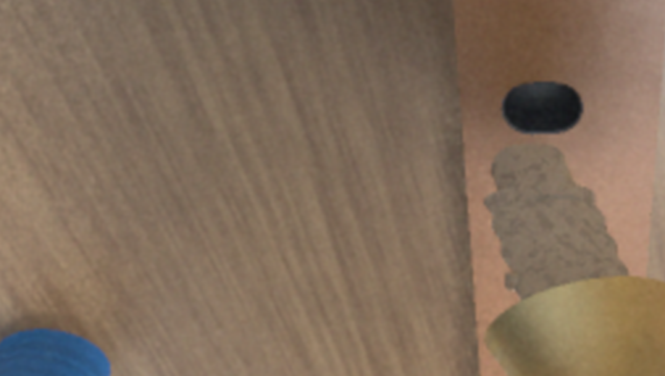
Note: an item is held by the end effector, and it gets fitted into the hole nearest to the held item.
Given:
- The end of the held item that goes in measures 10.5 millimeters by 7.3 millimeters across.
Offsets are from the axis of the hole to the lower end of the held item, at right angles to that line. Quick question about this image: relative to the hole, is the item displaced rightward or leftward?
It's displaced leftward.

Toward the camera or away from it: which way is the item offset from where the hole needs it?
Away

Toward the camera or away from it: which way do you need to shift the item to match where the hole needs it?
Toward

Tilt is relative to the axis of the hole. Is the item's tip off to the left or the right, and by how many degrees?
The left, 11°

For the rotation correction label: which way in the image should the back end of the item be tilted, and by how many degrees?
Left, 11°

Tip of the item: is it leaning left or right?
Left.

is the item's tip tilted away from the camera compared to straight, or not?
no

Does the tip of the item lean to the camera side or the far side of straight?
It leans to the camera side, by 12°.

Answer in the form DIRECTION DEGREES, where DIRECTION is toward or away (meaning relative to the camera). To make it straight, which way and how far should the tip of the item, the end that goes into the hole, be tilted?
away 12

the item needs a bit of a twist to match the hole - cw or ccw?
ccw

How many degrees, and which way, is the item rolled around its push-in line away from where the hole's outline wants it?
11° clockwise.
